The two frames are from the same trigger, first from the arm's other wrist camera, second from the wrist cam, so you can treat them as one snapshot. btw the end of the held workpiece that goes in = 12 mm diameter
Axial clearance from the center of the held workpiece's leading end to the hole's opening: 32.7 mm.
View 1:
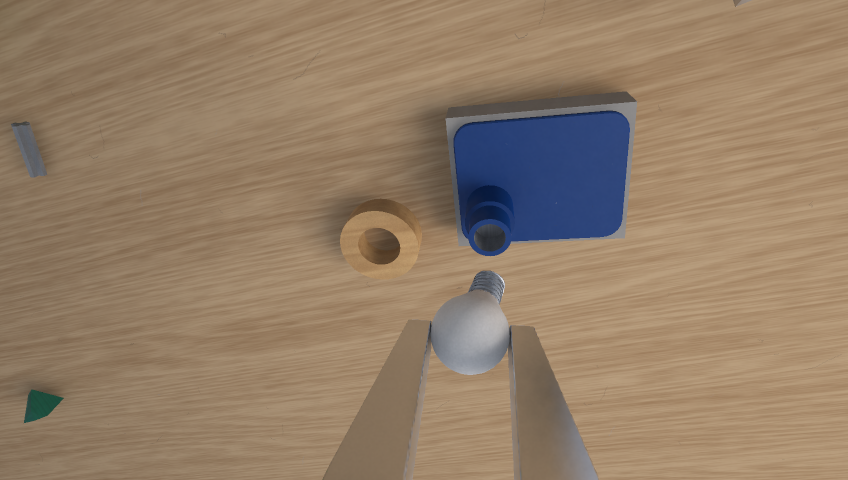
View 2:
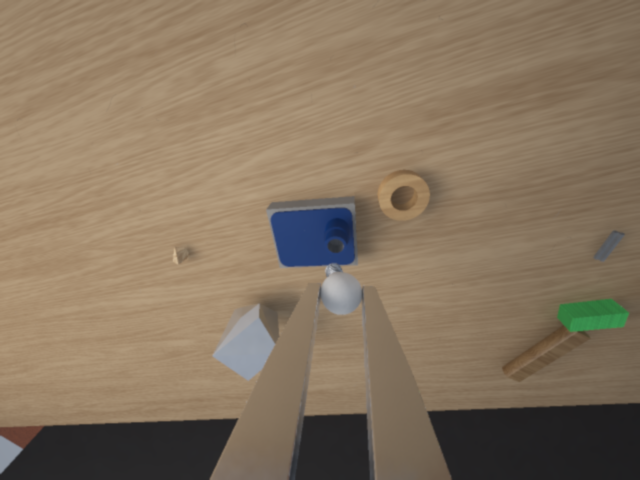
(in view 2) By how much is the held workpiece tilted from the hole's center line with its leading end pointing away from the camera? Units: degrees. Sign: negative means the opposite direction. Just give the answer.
5.9
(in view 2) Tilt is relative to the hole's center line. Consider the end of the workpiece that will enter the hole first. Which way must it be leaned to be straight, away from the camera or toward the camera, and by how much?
Toward the camera, 5.9°
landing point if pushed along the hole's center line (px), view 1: (489, 238)
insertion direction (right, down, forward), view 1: [0.10, -0.50, 0.86]
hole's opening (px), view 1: (489, 238)
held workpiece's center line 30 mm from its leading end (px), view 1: (467, 340)
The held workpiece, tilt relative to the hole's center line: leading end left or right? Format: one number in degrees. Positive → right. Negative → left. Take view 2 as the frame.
-13.2
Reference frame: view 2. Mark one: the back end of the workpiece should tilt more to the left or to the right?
left
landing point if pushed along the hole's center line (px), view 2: (335, 246)
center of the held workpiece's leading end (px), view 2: (333, 270)
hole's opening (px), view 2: (335, 246)
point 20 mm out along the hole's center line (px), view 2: (334, 259)
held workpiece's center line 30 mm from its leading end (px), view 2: (342, 296)
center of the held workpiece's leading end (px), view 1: (489, 282)
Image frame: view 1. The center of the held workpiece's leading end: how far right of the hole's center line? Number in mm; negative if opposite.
-0.1
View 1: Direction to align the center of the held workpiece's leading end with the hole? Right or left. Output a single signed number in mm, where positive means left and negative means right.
-0.1
